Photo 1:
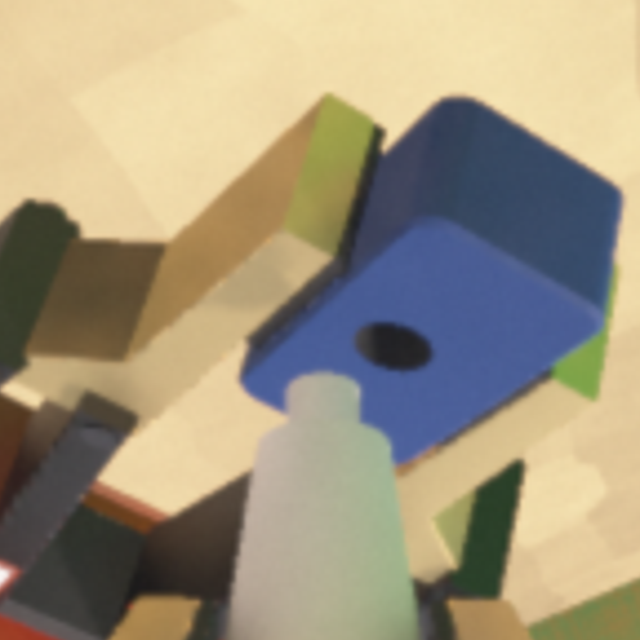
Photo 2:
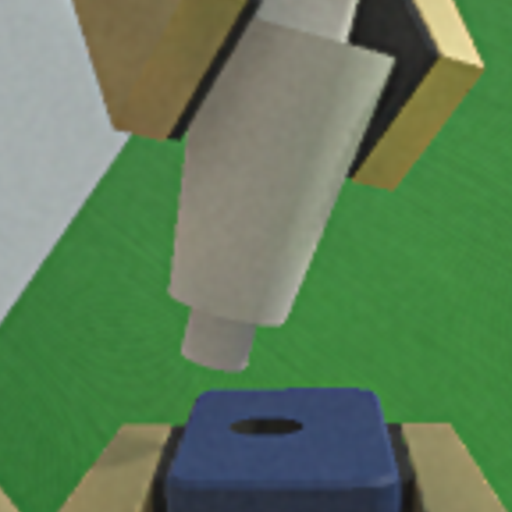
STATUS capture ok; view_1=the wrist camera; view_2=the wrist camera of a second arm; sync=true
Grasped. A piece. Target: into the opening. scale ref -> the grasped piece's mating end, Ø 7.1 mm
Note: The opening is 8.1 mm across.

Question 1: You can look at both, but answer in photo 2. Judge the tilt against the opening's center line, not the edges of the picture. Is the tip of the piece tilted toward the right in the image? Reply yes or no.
no
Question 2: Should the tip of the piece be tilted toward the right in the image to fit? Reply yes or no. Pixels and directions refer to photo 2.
yes
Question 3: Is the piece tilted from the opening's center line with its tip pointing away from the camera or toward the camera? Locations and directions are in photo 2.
away
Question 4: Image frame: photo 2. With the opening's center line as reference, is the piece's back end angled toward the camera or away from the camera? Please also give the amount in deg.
toward, 2 degrees
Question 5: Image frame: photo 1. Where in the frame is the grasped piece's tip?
[323, 388]
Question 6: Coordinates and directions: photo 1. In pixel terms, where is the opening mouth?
[393, 347]
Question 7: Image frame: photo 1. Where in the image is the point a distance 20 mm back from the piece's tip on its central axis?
[323, 584]
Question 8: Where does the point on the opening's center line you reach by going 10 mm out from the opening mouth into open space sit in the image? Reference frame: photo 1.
[372, 429]
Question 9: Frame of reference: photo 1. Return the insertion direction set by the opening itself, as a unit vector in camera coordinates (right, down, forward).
[0.22, -0.83, 0.51]
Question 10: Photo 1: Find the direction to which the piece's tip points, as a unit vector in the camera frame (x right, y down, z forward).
[0.00, -0.92, 0.39]
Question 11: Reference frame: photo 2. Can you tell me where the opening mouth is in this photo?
[266, 426]
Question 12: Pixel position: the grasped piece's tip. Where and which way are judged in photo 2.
[213, 360]
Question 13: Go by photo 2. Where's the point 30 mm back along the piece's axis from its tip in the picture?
[285, 83]
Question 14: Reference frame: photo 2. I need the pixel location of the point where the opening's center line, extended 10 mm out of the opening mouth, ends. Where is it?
[265, 335]
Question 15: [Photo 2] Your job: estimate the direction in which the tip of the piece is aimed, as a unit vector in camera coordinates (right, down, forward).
[-0.26, 0.95, 0.16]
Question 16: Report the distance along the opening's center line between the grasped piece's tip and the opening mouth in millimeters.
8 mm
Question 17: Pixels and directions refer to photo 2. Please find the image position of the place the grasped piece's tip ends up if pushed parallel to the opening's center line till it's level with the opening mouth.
[214, 429]
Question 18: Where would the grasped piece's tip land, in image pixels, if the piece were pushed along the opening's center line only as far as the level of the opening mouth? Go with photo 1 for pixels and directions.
[340, 327]
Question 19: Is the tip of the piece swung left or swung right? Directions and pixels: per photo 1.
It's swung left.
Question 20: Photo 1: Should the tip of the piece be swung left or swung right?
It should be swung right.
